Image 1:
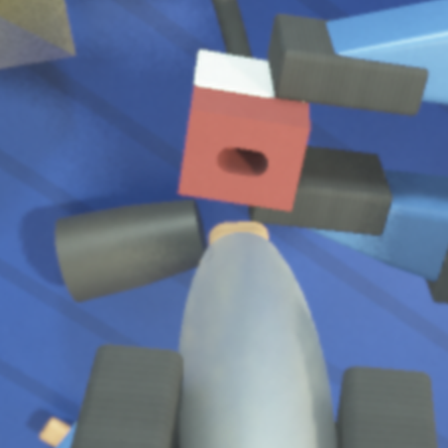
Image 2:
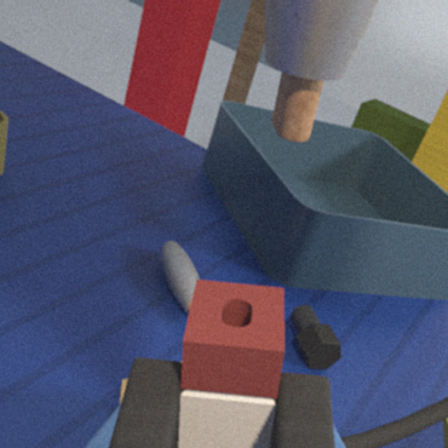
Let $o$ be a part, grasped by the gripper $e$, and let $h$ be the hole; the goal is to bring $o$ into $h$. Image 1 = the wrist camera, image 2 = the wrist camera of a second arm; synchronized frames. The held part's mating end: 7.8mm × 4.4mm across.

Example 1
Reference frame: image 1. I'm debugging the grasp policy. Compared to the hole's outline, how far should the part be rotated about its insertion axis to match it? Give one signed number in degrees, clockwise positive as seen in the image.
12°
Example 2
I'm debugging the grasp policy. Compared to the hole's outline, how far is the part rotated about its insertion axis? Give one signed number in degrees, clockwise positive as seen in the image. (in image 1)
-12°
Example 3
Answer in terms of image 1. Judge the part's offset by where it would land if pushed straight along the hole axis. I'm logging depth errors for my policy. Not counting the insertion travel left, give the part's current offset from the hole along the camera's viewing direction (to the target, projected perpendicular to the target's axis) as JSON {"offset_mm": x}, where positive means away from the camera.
{"offset_mm": -4.5}
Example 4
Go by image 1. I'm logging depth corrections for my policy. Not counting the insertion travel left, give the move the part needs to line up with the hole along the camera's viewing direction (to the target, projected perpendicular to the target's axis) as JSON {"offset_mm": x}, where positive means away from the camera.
{"offset_mm": 4.5}
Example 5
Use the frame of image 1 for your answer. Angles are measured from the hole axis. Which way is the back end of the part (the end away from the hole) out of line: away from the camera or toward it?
Toward it
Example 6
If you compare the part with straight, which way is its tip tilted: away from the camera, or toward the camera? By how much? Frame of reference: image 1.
Away from the camera, 5 degrees
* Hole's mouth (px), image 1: (242,162)
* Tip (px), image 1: (238,236)
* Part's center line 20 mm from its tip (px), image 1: (245,317)
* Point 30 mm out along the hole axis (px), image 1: (236,269)
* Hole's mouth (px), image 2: (237,312)
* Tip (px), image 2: (289,130)
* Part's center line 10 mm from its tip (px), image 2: (308,49)
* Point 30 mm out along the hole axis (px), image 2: (256,118)
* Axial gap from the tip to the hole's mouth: 28.7 mm
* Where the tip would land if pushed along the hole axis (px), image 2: (265,313)
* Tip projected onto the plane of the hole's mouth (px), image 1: (243,136)
